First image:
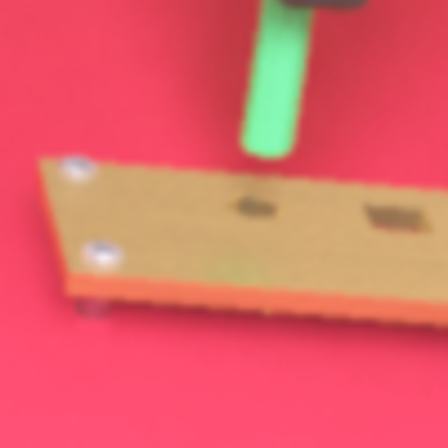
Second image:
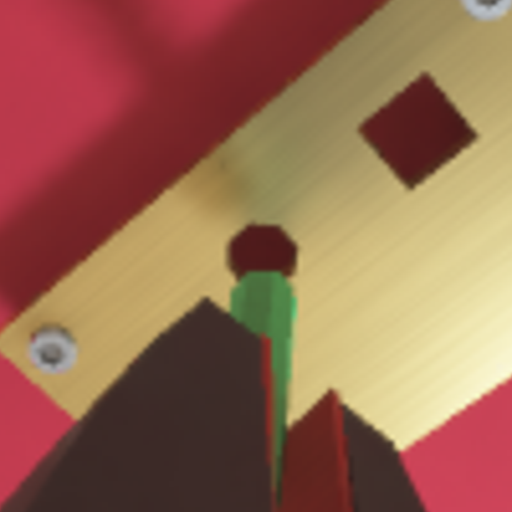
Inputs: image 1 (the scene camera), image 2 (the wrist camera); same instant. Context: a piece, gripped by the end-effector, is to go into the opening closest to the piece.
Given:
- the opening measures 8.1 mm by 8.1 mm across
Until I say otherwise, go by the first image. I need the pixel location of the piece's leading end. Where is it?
(266, 148)
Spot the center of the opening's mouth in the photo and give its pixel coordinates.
(253, 207)
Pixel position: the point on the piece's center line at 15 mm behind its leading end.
(280, 53)
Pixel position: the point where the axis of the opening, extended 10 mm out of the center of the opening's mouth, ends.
(265, 146)
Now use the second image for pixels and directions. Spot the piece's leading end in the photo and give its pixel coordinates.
(264, 298)
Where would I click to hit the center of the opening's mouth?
(261, 257)
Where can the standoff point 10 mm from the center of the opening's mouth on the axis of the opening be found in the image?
(260, 295)
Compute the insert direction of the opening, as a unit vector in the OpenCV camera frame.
[0.02, -0.55, 0.84]
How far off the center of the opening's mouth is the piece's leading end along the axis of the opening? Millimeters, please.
9.9 mm
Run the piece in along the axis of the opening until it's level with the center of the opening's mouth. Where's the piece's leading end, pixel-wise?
(265, 261)
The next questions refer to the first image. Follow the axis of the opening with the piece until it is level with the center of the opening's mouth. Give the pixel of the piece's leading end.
(254, 208)
